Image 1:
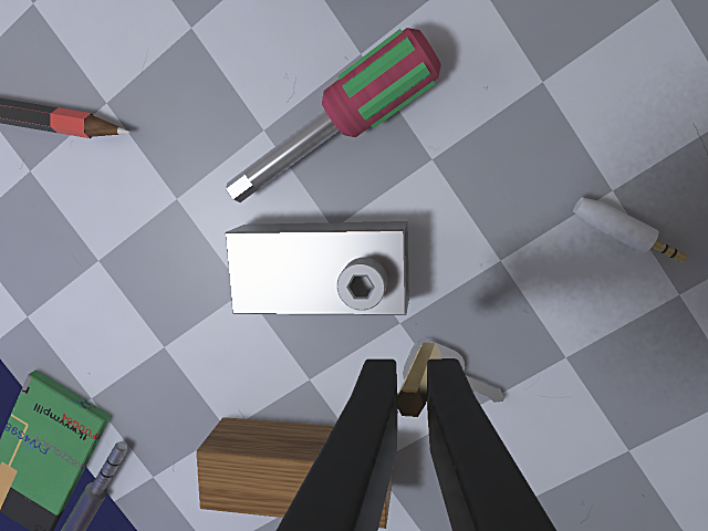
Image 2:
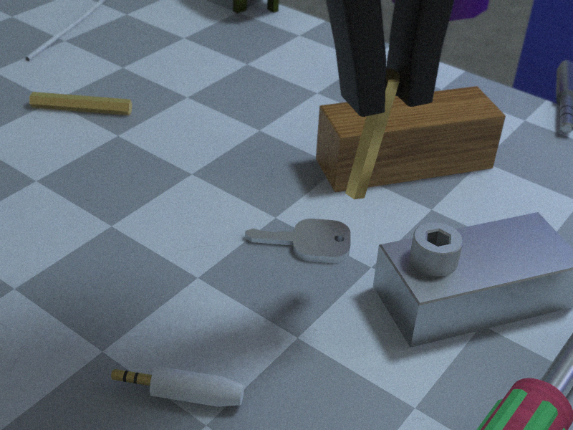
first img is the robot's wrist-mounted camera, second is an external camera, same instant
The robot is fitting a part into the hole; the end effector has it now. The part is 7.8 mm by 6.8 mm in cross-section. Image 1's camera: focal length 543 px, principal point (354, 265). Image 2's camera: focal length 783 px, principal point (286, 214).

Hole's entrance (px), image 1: (360, 287)
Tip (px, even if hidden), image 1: (429, 352)
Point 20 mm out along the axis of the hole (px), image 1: (351, 303)
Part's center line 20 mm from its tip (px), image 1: (422, 369)
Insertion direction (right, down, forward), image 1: [0.15, -0.22, 0.96]
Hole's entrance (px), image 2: (438, 237)
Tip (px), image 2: (355, 193)
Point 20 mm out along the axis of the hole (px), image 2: (448, 190)
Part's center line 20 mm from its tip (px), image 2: (368, 148)
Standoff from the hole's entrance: 10 mm
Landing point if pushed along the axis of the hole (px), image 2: (352, 214)
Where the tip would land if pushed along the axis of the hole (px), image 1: (429, 342)
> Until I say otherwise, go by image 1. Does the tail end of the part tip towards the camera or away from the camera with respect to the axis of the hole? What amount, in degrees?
5 degrees towards
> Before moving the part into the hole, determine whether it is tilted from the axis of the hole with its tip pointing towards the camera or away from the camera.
Away
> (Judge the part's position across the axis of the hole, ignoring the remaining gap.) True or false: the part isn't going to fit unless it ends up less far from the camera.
True
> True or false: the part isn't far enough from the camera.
False
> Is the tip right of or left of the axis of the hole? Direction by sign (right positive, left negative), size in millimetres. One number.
+28
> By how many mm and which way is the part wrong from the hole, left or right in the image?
28 mm right
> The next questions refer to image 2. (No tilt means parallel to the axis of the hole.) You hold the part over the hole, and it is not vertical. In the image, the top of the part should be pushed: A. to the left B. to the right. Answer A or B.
A
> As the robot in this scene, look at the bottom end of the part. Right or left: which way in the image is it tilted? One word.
left
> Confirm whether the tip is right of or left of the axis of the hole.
Left
